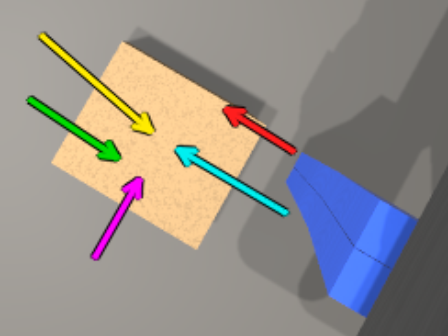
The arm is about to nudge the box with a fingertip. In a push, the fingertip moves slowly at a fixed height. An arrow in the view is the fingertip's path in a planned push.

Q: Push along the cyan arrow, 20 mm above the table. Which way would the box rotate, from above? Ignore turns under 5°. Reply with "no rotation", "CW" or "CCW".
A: no rotation
